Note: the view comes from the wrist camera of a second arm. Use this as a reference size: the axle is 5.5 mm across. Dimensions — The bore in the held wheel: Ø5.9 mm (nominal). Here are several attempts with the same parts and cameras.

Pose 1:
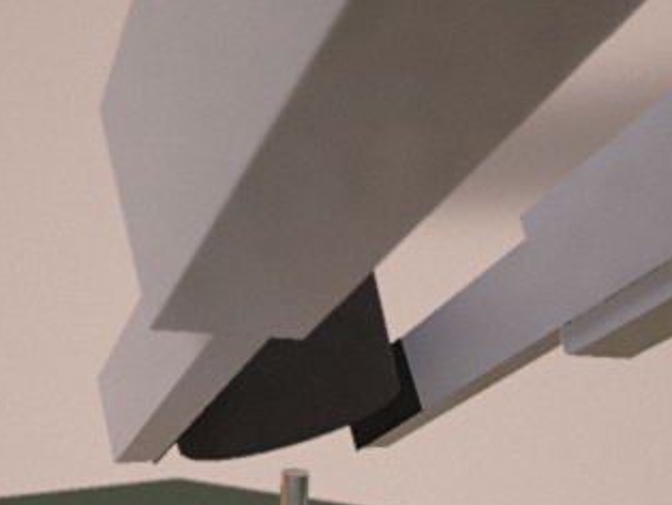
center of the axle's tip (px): [295, 472]

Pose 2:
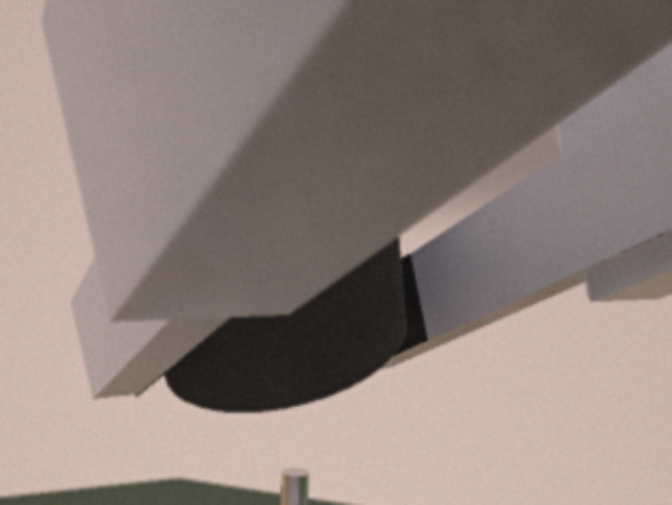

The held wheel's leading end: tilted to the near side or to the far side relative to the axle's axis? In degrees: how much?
far side, 20.1°
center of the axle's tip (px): [295, 472]

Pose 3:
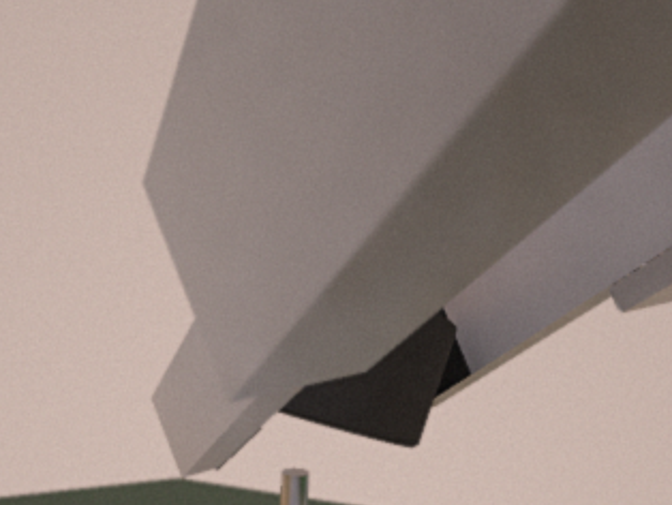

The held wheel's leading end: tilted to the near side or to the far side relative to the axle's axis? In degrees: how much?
near side, 9.0°
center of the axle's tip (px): [295, 472]

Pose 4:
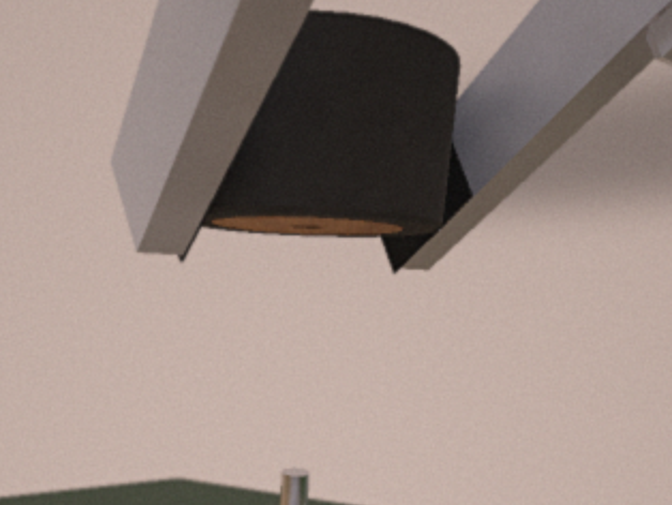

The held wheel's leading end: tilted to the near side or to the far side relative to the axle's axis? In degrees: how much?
0.0°
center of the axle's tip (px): [295, 472]

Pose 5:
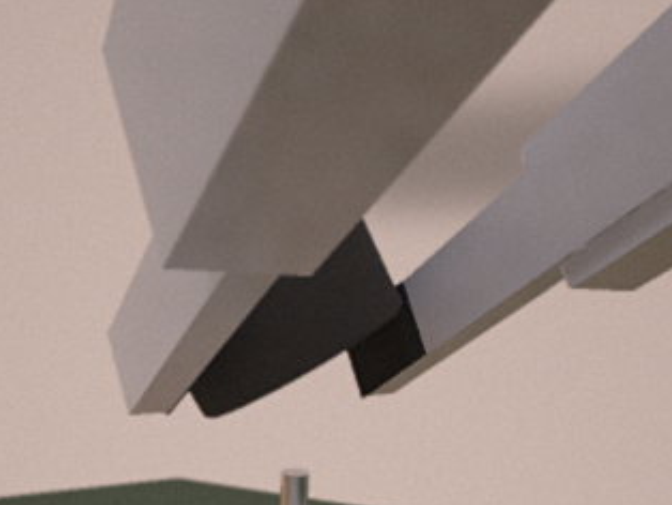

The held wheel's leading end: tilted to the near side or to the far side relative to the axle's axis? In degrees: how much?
near side, 0.3°
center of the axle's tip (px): [295, 472]
